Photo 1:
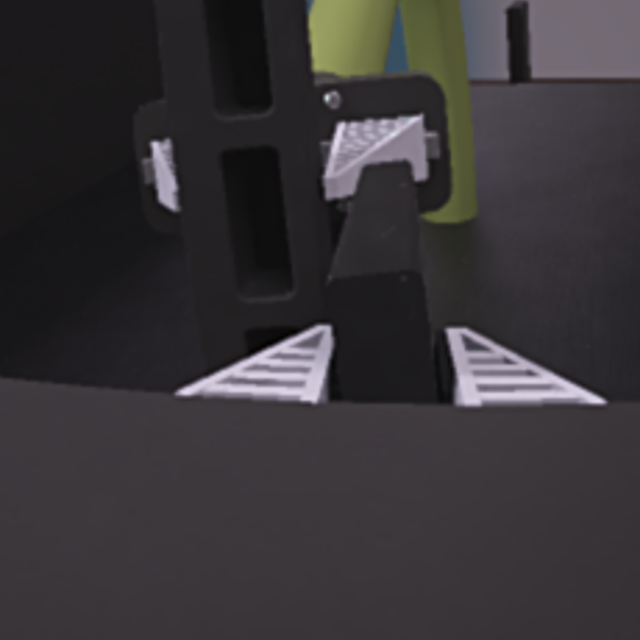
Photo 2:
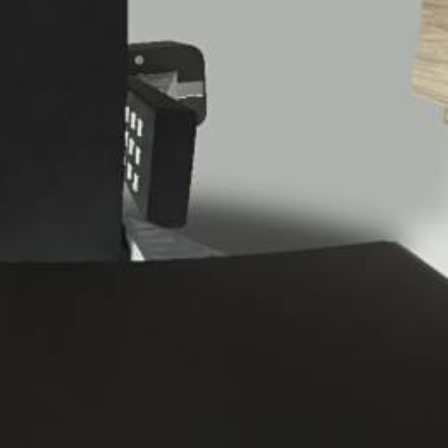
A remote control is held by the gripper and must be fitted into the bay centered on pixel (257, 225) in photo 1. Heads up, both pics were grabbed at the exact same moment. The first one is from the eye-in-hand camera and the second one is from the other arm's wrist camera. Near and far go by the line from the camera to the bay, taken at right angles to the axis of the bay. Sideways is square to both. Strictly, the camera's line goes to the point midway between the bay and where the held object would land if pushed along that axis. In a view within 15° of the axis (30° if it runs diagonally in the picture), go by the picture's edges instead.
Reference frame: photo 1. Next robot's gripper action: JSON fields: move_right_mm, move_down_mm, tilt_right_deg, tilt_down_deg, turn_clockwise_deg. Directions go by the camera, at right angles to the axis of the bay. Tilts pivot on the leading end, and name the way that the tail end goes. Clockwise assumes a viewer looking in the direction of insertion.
{"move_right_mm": -33.6, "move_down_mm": -1.6, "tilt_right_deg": 0, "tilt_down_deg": 0, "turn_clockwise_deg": 2}
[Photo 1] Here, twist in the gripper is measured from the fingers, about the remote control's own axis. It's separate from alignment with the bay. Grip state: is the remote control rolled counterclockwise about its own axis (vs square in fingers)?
yes
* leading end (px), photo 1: (394, 233)
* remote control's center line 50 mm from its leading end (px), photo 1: (392, 299)
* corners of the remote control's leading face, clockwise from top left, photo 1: (359, 164), (411, 158), (428, 299), (378, 305)
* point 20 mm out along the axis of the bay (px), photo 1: (241, 246)
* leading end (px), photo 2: (171, 170)
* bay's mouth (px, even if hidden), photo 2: (54, 188)
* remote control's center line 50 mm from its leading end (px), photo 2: (139, 133)
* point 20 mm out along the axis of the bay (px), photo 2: (53, 168)
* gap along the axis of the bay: 0 mm
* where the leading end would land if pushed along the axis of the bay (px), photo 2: (171, 171)
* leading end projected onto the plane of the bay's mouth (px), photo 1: (394, 233)
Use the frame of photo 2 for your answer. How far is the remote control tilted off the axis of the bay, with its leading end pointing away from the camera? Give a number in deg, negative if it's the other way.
0
